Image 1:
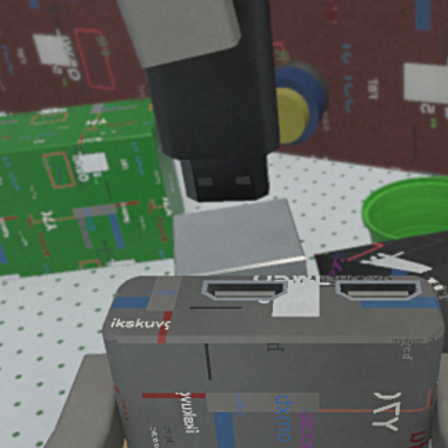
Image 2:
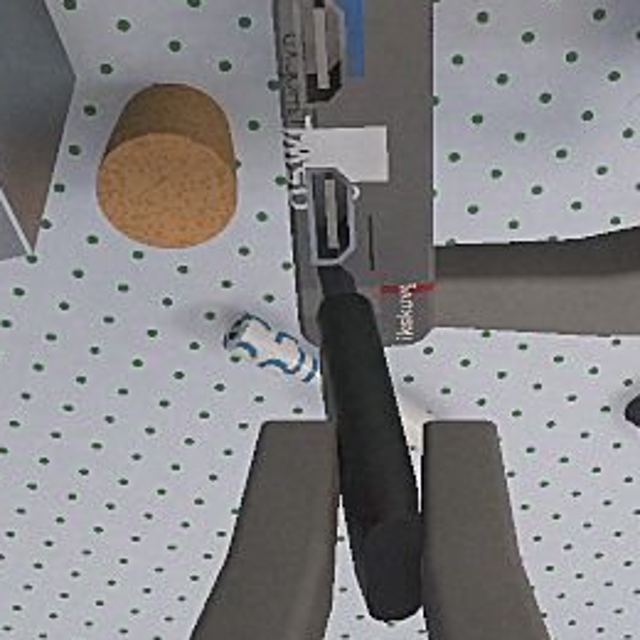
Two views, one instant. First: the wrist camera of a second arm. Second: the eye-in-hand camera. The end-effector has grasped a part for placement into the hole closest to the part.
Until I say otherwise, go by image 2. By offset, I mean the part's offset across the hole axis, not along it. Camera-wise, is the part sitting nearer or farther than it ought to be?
farther
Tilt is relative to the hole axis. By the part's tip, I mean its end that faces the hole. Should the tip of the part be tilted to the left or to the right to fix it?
The tip should be tilted to the right.
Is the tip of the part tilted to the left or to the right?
The tip is tilted to the left.
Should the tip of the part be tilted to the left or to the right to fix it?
The tip should be tilted to the right.
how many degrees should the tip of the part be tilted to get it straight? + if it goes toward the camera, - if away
-2°
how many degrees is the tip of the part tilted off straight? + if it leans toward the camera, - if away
+2°
